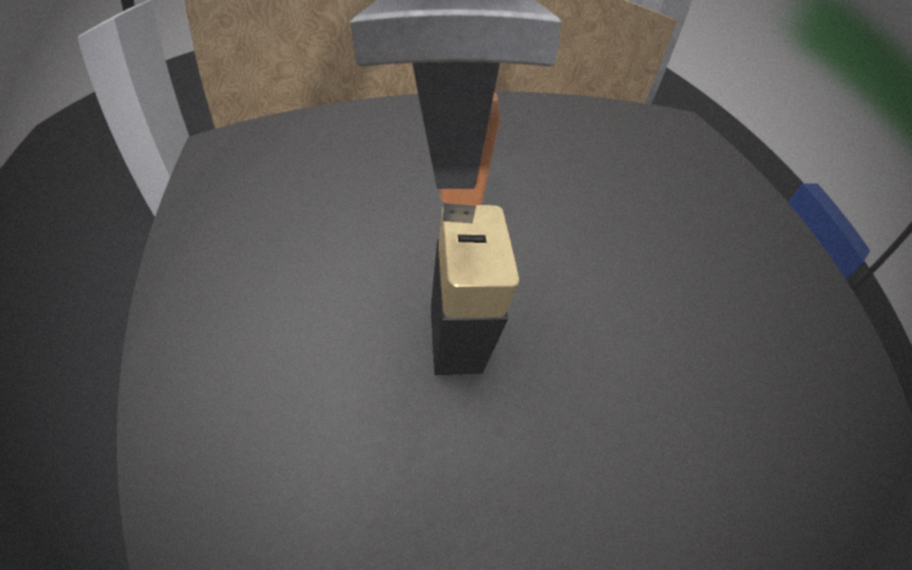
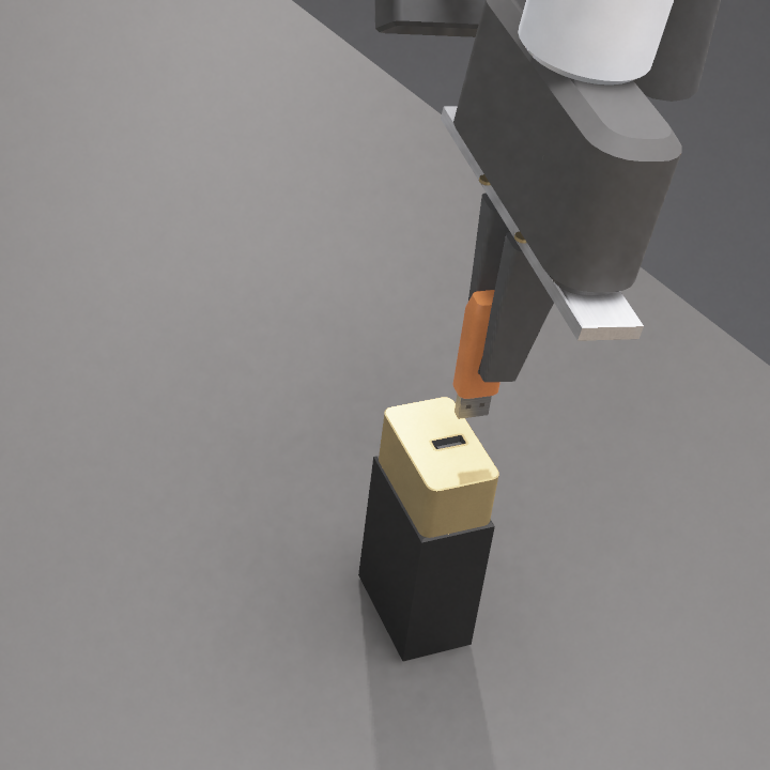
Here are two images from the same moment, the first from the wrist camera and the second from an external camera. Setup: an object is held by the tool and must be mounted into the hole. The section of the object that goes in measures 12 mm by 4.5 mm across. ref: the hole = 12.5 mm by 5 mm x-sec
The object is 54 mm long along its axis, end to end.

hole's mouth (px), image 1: (472, 238)
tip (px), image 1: (457, 219)
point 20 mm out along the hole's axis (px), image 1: (479, 203)
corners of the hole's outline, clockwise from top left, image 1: (457, 234), (485, 234), (487, 243), (458, 242)
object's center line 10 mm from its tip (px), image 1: (460, 200)
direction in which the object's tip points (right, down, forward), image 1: [-0.11, 0.58, 0.81]
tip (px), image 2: (471, 413)
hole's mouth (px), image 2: (448, 442)
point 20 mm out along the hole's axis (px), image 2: (455, 401)
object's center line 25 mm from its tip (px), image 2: (480, 361)
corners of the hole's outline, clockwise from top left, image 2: (430, 441), (461, 434), (466, 443), (436, 449)
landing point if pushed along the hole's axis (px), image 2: (466, 437)
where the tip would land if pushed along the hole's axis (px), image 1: (454, 239)

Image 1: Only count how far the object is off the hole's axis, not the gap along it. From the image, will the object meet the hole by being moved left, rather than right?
No

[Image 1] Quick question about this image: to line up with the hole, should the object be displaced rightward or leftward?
It should be displaced rightward.

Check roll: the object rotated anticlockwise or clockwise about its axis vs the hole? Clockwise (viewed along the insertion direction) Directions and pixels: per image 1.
clockwise

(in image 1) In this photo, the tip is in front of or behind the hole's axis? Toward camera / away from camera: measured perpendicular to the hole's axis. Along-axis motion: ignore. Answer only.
in front

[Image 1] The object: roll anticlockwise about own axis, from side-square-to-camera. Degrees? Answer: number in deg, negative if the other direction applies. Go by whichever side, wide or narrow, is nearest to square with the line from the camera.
6
